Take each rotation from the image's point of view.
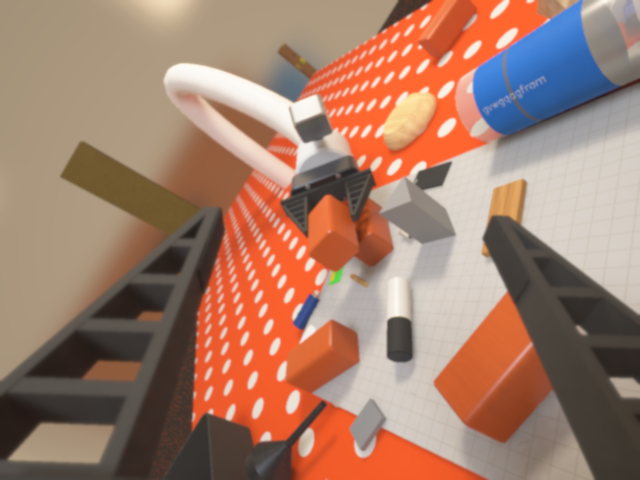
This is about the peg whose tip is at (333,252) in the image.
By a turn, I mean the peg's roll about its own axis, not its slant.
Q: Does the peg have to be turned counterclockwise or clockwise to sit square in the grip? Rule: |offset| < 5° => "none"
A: clockwise
